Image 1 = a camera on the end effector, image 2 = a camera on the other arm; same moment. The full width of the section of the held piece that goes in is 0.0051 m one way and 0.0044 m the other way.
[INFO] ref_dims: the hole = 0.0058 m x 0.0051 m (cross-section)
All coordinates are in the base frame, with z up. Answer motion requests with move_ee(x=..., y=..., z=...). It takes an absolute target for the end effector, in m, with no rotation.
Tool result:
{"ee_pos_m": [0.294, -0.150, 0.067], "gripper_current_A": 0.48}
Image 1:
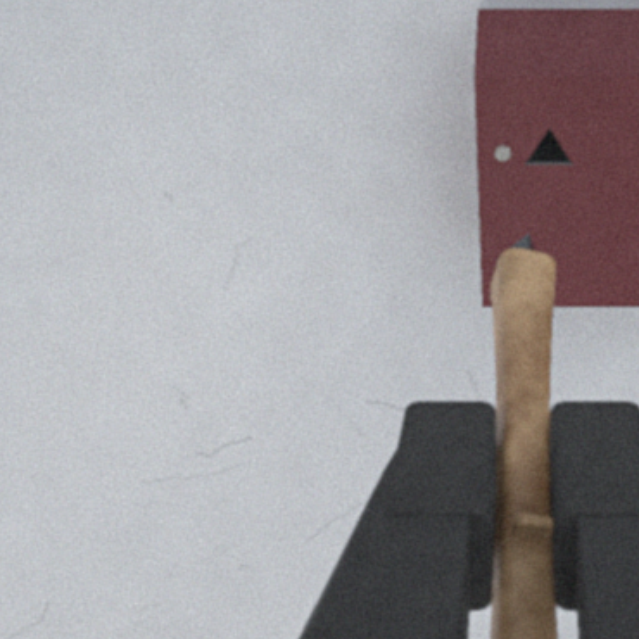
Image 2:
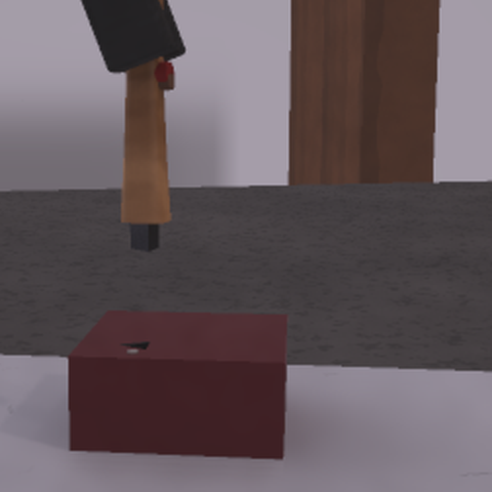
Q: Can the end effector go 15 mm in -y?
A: move_ee(x=0.294, y=-0.165, z=0.067)
